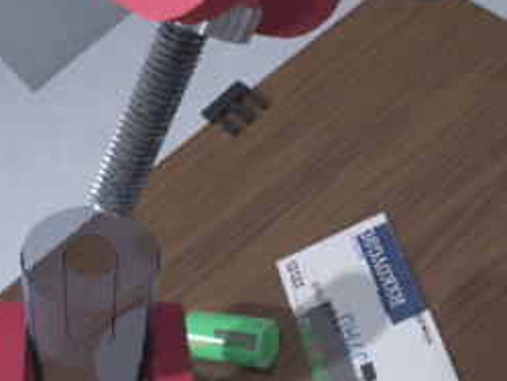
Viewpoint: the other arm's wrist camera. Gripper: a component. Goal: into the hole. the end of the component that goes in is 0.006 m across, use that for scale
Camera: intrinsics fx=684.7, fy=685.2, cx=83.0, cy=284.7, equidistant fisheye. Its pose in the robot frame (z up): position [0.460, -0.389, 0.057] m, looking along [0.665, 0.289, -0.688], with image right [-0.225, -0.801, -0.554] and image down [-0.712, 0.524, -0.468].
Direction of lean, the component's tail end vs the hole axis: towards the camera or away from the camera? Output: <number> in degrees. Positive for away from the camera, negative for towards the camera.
+14

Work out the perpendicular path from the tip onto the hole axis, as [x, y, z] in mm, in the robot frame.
[-1.3, 2.5, 1.6]

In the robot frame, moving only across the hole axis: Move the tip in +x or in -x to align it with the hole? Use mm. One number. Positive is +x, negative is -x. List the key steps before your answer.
Move right ≈ -2.5 mm, along [-0.26, -0.80, -0.55]
Move away from the camera ≈ -2.0 mm, along [0.96, -0.25, -0.09]
x: -2.5 × -0.26 + -2.0 × 0.96 = -1.3 mm
Answer: -1.3

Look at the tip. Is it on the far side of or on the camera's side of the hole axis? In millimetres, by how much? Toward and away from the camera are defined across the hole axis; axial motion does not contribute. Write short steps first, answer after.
Tip at (111, 205), hole at (90, 254)
Gap along the axis ≈ 7.1 mm
Pushed straight in, it lands at (109, 243)
Its miss has a component of 11.3 px away from the camera
Scale that way ≈ 5.57 px/mm
Offset = 11.3 / 5.57 = 2.0 mm
Answer: 2.0 mm to the far side

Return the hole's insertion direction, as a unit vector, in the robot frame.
[0.06, 0.55, -0.83]

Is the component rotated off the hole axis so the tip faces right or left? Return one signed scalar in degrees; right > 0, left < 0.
-18

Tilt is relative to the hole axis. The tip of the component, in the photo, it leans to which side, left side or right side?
left
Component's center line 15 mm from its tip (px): (154, 101)
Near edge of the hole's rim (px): (89, 275)
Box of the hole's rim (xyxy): [62, 234, 118, 275]
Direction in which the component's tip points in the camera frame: [-0.32, 0.76, 0.57]
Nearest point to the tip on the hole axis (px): (90, 216)
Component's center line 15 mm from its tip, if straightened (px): (114, 109)
